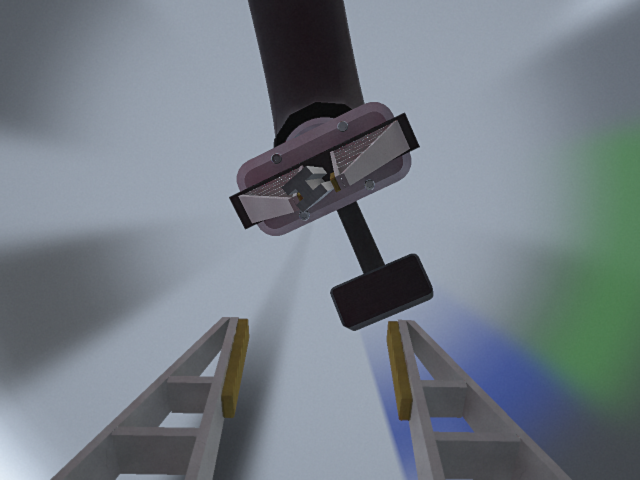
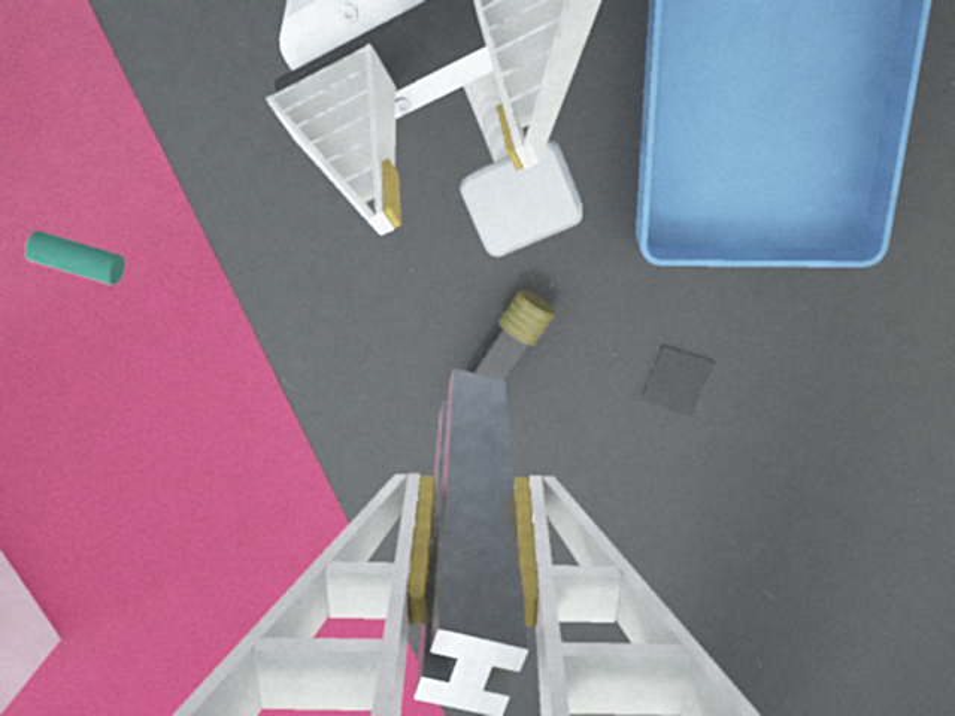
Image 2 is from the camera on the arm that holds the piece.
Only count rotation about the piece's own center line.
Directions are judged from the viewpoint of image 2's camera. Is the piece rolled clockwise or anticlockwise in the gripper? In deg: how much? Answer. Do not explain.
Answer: Clockwise, 15°
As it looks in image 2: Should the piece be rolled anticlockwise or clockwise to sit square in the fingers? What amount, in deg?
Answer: Anticlockwise, 15°
